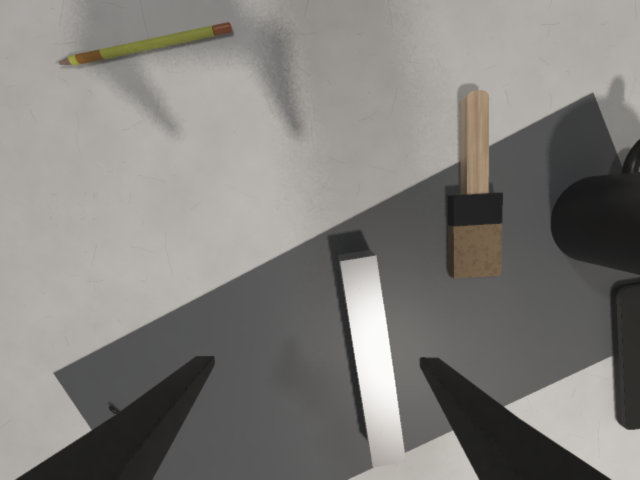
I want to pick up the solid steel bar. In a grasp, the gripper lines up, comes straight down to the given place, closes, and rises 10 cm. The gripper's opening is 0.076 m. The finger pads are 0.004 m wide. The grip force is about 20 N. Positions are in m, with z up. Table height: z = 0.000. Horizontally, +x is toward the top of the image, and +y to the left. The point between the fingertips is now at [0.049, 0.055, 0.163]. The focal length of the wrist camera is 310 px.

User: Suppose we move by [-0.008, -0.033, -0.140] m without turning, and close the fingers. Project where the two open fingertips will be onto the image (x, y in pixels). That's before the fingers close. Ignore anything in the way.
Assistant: [311, 282] and [403, 283]

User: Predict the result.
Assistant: It swings in the fingers, since they grip too far from its center of mass.

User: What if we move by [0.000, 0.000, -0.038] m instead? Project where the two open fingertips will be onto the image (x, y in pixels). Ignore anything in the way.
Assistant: [240, 321] and [394, 322]

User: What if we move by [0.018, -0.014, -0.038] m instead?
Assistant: [268, 285] and [424, 286]

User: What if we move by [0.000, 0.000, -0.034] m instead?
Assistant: [238, 324] and [396, 325]

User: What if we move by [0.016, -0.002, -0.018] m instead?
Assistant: [231, 303] and [411, 304]

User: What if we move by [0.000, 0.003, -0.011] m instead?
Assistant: [217, 346] and [404, 347]

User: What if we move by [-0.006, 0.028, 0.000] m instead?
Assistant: [140, 375] and [344, 376]

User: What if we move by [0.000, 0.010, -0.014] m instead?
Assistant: [202, 343] and [385, 344]

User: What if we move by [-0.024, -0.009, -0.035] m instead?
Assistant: [258, 370] and [412, 371]
